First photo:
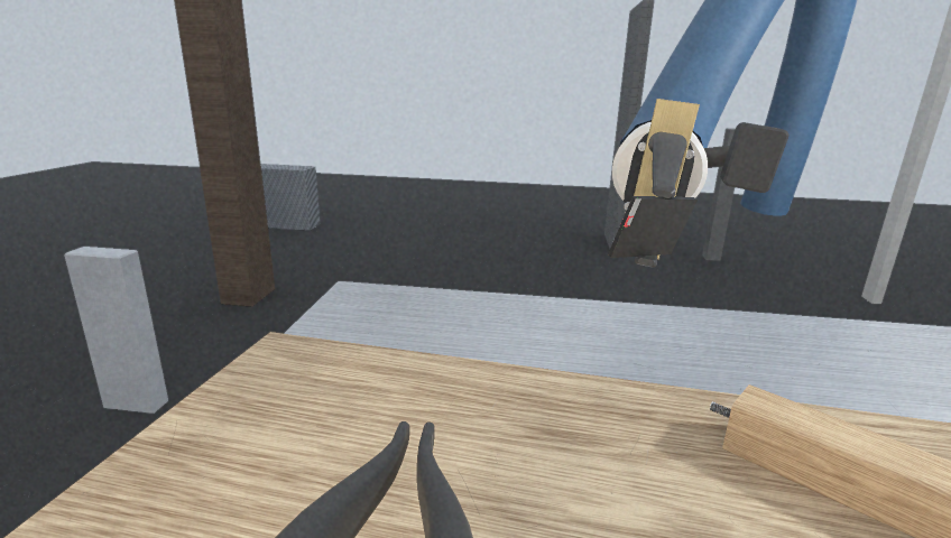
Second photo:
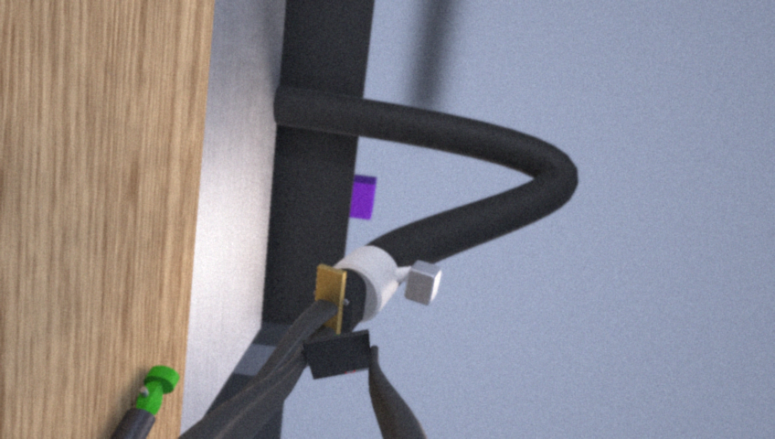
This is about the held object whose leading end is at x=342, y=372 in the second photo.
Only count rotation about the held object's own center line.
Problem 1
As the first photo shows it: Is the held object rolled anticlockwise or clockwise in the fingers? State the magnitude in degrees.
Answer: 11° clockwise
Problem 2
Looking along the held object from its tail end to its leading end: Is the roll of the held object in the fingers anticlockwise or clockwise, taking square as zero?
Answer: Anticlockwise
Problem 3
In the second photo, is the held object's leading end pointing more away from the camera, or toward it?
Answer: Away
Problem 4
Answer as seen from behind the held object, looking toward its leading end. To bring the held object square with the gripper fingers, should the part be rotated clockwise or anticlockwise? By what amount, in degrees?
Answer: 11° clockwise
